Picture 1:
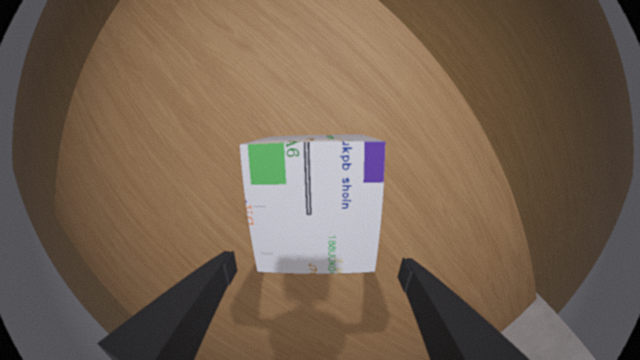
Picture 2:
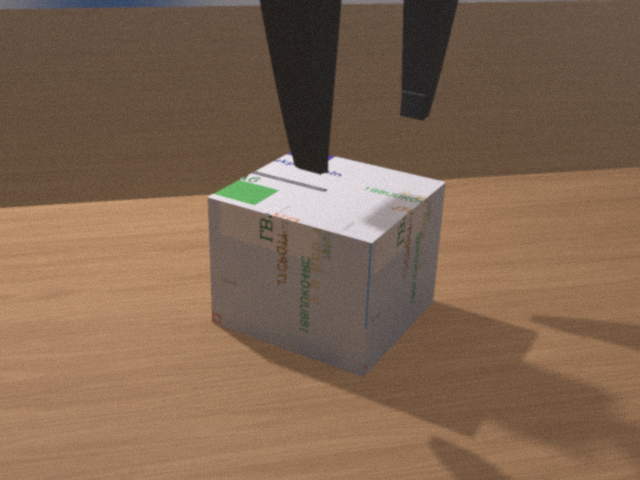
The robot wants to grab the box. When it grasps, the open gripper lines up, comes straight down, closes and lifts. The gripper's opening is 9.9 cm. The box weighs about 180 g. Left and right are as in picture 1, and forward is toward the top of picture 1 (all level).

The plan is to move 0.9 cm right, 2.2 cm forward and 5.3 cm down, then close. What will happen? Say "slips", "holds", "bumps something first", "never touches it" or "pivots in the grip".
bumps something first
